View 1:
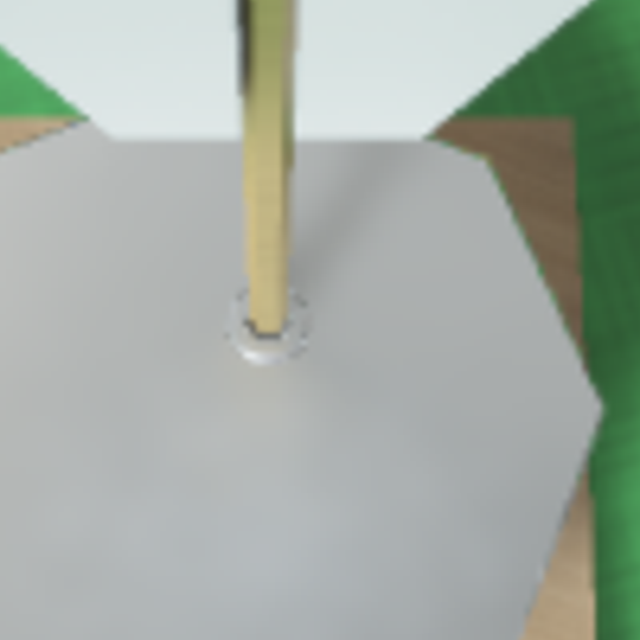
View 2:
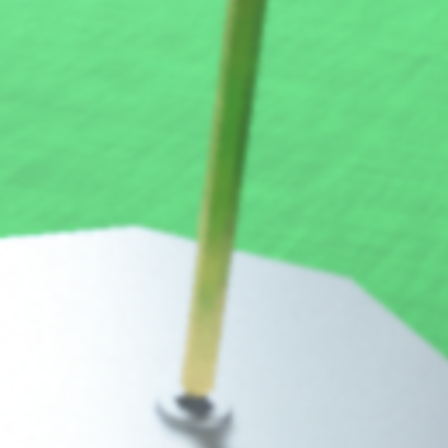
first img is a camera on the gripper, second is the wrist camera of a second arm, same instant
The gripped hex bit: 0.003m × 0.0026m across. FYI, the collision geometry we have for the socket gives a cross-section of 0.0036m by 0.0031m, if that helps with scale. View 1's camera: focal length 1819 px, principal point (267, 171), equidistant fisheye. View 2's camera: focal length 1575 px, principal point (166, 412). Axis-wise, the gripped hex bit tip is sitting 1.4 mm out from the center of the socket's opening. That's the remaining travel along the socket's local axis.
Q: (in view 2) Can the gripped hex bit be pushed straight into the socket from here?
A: Yes. It's lined up and straight, so guide it straight in.
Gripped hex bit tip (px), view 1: (268, 317)
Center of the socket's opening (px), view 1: (268, 321)
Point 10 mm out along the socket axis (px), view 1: (268, 289)
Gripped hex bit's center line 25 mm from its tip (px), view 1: (268, 228)
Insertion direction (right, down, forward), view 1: [0.00, 0.32, 0.95]
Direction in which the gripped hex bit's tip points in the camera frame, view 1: [0.00, 0.32, 0.95]
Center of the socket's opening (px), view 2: (194, 402)
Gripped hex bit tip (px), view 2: (196, 389)
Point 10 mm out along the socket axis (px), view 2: (208, 297)
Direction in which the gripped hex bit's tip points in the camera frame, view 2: [-0.11, 0.86, 0.50]
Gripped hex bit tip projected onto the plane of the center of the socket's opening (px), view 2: (194, 402)
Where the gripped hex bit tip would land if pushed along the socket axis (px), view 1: (268, 321)
